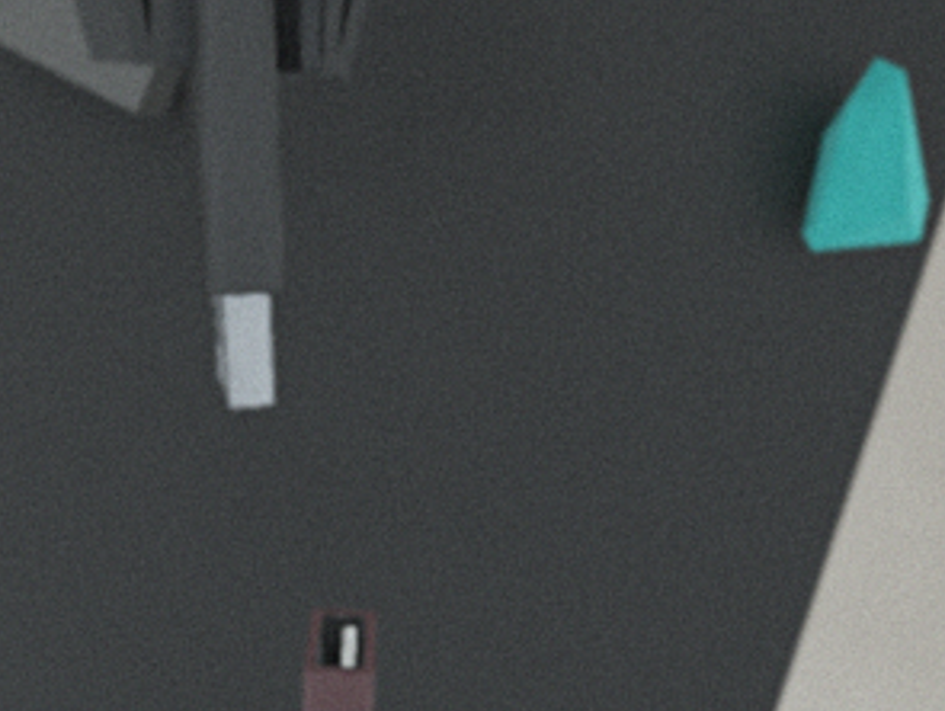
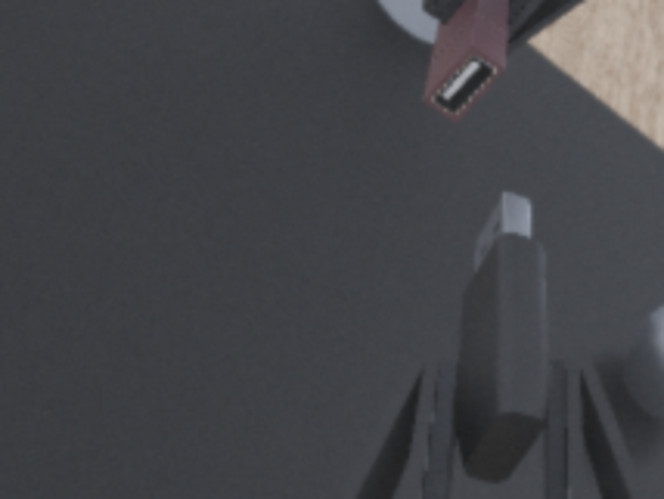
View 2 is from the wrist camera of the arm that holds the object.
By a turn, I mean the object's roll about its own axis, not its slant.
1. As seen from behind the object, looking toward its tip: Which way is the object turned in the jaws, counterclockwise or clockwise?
clockwise
